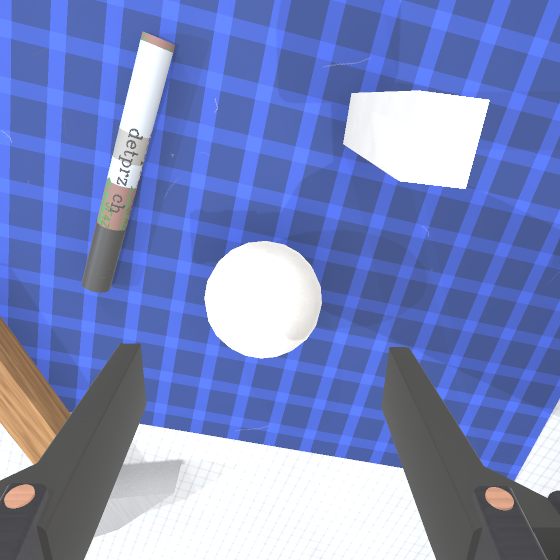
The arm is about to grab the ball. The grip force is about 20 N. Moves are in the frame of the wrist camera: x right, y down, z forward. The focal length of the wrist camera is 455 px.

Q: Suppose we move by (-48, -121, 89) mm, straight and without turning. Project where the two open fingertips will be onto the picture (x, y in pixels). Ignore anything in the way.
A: (99, 90) and (246, 95)

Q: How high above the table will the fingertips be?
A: 16 mm

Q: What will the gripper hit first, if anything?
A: Nothing

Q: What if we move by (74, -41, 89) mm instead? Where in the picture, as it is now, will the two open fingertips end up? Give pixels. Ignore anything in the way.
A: (349, 254) and (494, 257)

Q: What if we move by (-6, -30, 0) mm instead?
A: (125, 273) and (366, 278)

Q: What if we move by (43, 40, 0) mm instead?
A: (290, 510) and (529, 511)

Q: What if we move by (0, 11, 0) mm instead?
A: (143, 412) and (385, 415)
